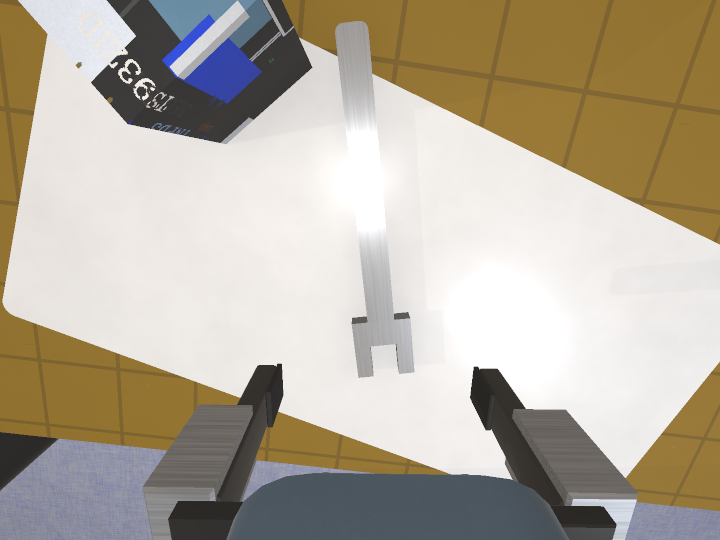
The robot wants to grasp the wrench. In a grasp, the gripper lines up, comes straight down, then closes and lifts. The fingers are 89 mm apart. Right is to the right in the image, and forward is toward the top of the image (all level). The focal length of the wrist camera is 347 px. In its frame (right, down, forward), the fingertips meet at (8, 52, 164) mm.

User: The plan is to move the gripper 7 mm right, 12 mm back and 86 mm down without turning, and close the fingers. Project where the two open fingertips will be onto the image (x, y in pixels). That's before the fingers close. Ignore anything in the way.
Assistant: (319, 325) and (442, 327)

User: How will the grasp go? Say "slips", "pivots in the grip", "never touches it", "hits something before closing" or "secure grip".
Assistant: pivots in the grip

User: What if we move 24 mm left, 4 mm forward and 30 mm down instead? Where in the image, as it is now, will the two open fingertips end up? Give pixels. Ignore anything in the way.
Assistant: (250, 341) and (412, 343)

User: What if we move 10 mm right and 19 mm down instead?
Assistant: (310, 358) and (479, 360)
